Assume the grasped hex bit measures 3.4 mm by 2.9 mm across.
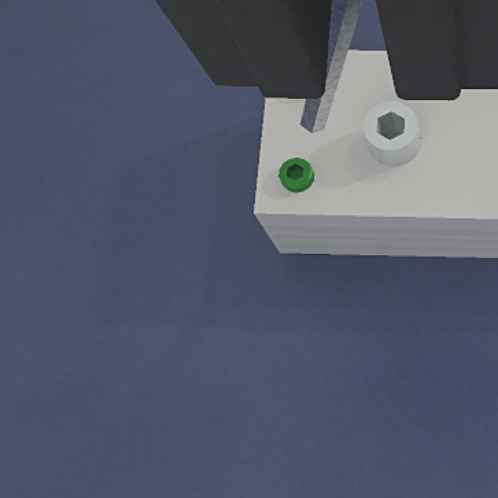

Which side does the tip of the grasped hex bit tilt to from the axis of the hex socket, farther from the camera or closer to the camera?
Farther

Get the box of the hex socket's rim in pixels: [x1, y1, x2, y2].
[376, 112, 404, 139]

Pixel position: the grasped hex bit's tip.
(312,121)

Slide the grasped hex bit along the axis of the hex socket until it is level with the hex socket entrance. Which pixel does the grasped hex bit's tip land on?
(326,155)

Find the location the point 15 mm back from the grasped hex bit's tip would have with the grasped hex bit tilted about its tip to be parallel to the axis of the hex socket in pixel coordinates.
(279,40)

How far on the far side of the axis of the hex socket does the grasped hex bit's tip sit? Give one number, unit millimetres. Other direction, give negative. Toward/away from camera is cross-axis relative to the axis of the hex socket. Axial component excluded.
-2

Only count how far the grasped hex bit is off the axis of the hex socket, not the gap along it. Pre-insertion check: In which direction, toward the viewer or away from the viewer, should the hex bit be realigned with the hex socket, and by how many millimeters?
Away from the viewer, 2 mm

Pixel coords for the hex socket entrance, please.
(390,125)

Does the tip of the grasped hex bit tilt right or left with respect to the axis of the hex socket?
Left

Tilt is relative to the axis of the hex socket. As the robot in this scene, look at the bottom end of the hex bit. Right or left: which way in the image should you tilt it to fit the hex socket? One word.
right

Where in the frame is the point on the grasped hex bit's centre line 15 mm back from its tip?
(331,51)
